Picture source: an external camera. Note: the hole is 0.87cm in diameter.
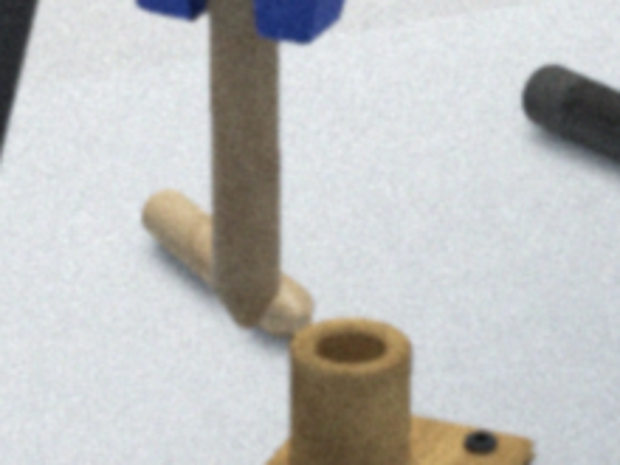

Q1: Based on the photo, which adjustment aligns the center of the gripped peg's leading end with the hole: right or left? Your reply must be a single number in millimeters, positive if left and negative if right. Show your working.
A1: Tip at [247, 324], hole at [350, 344]
Gap along the axis ≈ 1.2 mm
Pushed straight in, it lands at [247, 333]
Its miss has a component of 103.8 px left
Scale that way ≈ 8.46 px/mm
Offset = 103.8 / 8.46 = 12.3 mm
Answer: -12.3
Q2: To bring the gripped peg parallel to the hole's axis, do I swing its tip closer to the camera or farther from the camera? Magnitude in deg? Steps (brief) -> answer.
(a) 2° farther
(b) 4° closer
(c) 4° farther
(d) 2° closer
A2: If it were straight, the gripped peg would be seen about 62° from end-on
It's seen about 64° from end-on
Its rear end leans 64 - 62 = 2° farther from the camera, so its tip points closer to the camera
Answer: a
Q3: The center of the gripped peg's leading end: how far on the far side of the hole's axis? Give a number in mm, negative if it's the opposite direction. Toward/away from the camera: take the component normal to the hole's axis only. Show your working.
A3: Tip at [247, 324], hole at [350, 344]
Gap along the axis ≈ 1.2 mm
Pushed straight in, it lands at [247, 333]
Its miss has a component of 11.5 px farther from the camera
Scale that way ≈ 3.98 px/mm
Offset = 11.5 / 3.98 = 2.9 mm
Answer: 2.9
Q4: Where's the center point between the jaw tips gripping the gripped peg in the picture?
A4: [239, 20]
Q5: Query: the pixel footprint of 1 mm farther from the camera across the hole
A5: 4.0
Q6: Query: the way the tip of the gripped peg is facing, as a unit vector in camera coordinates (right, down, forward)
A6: [-0.08, 0.92, 0.40]
